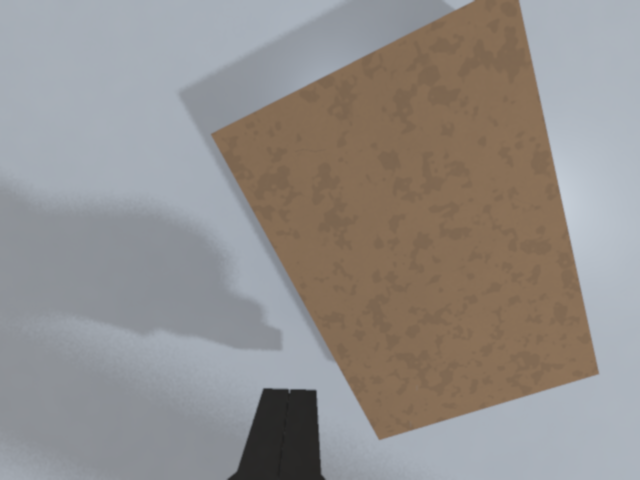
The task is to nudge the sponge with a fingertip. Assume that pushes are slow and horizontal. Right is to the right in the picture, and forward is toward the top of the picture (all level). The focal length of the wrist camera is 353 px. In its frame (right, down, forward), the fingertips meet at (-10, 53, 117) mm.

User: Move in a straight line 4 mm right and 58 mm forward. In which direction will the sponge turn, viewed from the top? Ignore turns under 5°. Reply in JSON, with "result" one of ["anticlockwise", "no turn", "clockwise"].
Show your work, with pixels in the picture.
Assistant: The push goes from (289, 400) to (297, 237).
In the picture, it goes mostly up.
The center of mass is at (416, 246). Projected to the push's height, it's at (423, 259).
The push's line passes left of the center of mass.
Pushing up, left of the center of mass, turns it clockwise.
Answer: {"result": "clockwise"}

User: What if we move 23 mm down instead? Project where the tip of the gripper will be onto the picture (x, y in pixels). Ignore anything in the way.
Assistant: (295, 353)

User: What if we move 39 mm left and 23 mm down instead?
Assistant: (196, 352)
